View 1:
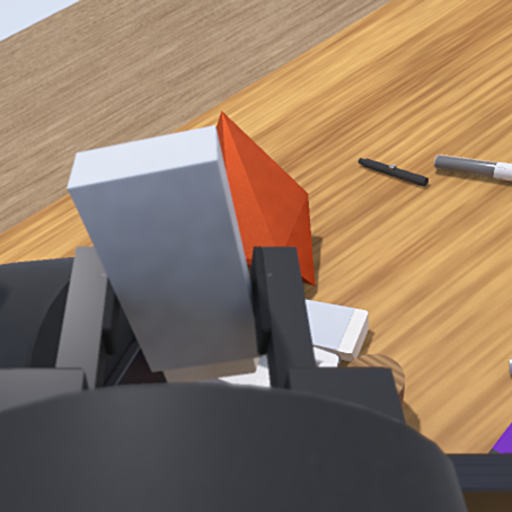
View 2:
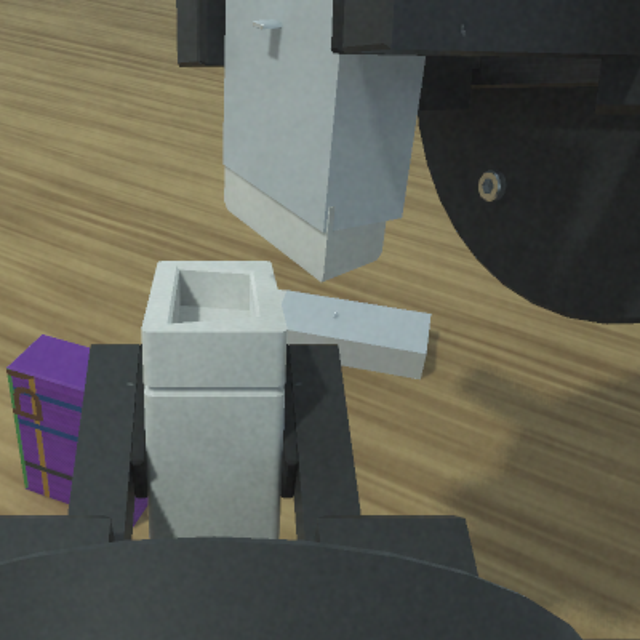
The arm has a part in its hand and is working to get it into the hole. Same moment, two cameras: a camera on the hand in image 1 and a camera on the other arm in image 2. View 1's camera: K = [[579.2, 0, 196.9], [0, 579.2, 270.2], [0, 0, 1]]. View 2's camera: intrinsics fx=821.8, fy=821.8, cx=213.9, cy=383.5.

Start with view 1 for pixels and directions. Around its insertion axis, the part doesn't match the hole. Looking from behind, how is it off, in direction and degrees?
Counter-clockwise by 26°

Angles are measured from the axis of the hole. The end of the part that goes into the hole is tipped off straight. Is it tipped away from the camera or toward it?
toward

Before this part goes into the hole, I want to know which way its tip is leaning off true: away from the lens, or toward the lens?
Toward the lens

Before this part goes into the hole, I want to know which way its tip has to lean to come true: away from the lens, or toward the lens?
Away from the lens

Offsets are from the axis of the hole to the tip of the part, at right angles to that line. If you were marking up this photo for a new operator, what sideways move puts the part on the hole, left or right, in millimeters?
Right, 13 mm

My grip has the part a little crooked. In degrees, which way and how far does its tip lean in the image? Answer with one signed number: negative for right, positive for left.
-10°

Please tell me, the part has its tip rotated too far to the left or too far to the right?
Too far to the right.

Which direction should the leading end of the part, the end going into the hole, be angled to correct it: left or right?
left

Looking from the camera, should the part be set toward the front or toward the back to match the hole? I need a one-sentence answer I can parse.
It should be set toward the back.

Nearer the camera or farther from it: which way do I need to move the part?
Farther from it.
